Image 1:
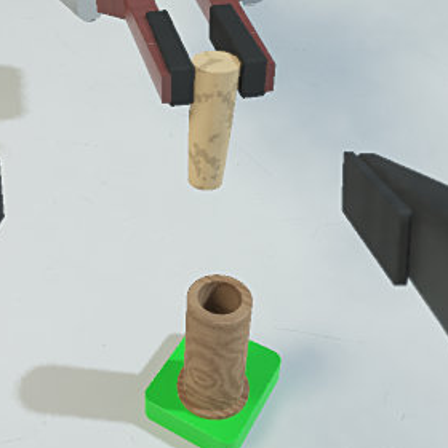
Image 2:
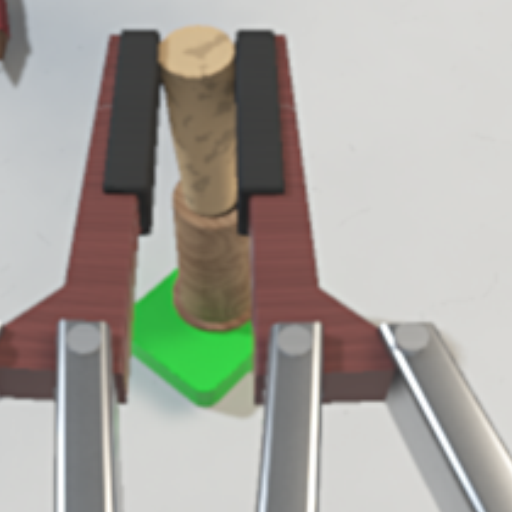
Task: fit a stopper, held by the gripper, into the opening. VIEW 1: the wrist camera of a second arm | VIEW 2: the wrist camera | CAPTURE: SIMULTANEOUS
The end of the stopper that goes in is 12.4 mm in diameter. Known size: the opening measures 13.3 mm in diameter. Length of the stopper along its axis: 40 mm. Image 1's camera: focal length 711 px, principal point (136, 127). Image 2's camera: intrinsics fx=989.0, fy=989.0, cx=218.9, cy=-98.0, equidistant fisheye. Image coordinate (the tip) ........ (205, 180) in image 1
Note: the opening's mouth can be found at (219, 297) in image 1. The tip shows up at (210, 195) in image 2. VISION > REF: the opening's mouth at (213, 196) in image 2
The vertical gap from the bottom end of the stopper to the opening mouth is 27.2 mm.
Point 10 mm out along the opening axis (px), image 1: (221, 273)
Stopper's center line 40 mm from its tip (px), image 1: (216, 61)
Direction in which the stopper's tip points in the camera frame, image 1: [-0.02, 0.84, 0.54]
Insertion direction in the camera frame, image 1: [0.01, 0.83, 0.55]
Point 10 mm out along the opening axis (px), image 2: (212, 168)
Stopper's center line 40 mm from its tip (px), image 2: (195, 50)
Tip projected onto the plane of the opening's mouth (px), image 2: (213, 272)
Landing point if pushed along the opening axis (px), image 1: (201, 246)
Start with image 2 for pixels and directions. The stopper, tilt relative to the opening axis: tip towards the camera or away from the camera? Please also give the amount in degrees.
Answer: Away, 1°
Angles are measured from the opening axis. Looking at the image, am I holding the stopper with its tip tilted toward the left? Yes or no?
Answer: No
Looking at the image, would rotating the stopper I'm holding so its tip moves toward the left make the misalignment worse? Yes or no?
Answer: No
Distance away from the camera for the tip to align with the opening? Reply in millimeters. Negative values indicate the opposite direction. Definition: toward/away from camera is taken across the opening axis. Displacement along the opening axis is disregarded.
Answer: 22.0
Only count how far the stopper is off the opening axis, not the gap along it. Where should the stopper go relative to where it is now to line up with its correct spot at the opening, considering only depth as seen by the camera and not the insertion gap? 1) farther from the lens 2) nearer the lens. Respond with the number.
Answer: 1
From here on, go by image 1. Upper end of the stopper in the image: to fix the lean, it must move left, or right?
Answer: left
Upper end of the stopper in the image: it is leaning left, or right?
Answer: right
